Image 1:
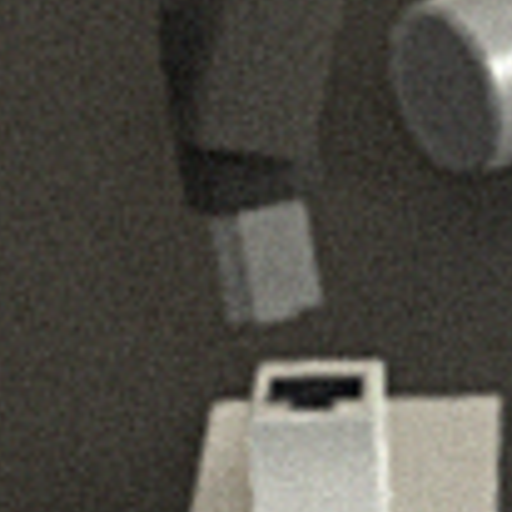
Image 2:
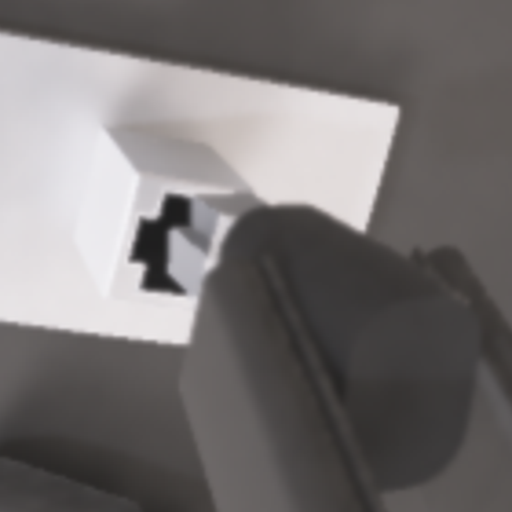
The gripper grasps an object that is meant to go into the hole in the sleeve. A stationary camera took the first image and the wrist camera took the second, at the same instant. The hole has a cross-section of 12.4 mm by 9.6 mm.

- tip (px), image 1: (272, 304)
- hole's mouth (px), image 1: (315, 388)
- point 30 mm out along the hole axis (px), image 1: (301, 166)
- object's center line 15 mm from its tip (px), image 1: (253, 191)
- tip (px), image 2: (218, 246)
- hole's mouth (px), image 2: (180, 246)
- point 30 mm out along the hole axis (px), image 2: (264, 364)
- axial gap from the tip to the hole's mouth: 11.8 mm
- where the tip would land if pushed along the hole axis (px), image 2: (187, 208)
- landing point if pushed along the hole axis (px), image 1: (278, 390)

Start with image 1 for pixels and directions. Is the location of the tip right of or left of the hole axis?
left

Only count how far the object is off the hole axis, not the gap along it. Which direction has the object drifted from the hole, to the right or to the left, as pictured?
It has drifted to the left.

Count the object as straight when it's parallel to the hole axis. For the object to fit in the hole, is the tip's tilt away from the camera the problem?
No

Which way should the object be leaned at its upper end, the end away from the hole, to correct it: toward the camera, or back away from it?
Toward the camera

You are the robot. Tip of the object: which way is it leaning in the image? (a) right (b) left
a

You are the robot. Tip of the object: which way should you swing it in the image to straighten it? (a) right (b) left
b

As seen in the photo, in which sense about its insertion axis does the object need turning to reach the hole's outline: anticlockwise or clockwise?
clockwise

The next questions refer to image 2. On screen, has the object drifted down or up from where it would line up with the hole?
Up
